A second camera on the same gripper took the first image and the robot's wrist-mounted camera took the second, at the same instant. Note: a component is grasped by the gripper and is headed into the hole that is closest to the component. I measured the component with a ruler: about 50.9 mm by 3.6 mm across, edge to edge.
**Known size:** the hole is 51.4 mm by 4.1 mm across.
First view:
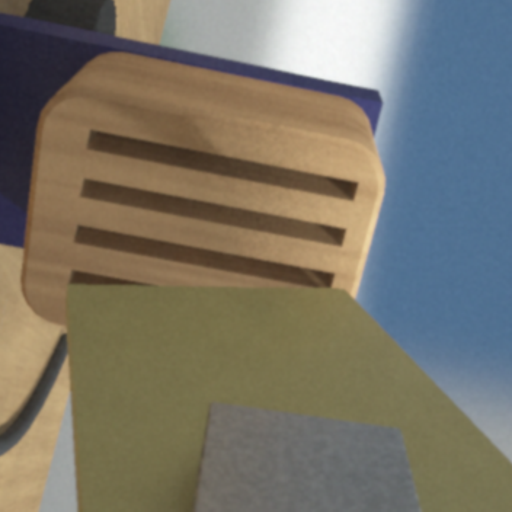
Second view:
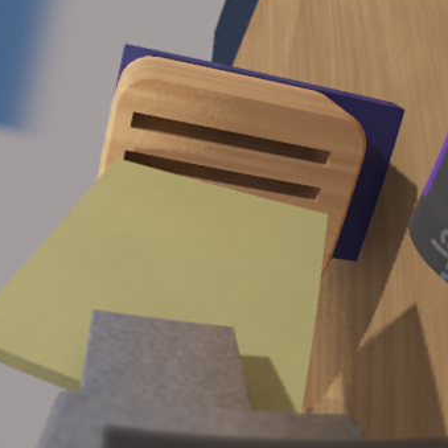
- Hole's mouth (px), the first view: [205, 258]
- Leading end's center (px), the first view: [212, 295]
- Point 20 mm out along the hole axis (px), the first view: [192, 315]
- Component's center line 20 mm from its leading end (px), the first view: [238, 345]
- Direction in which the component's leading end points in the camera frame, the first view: [-0.30, -0.17, 0.94]
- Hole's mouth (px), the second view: [224, 177]
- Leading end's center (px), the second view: [218, 192]
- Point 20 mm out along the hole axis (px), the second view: [234, 207]
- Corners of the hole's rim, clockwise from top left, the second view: [125, 149], [321, 187], [316, 202], [122, 165]
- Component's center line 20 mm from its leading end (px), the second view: [197, 238]
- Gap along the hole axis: 12.5 mm
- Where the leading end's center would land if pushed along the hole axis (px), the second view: [213, 174]
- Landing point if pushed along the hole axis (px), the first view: [218, 261]

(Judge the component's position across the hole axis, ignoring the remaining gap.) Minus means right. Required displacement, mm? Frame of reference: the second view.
-2.3 mm

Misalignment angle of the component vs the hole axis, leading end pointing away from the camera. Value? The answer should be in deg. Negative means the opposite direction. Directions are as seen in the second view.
-2

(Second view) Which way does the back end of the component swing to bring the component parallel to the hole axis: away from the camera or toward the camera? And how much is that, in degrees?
2° toward

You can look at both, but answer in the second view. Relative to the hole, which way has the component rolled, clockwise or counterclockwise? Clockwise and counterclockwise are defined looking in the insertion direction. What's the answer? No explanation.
Counterclockwise

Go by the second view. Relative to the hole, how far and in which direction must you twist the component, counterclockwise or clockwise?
Twist it 3° clockwise.

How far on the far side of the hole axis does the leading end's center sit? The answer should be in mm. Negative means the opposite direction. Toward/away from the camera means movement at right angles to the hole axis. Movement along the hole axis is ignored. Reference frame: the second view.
-1.5

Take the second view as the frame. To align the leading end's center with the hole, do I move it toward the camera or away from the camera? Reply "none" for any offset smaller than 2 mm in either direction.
none
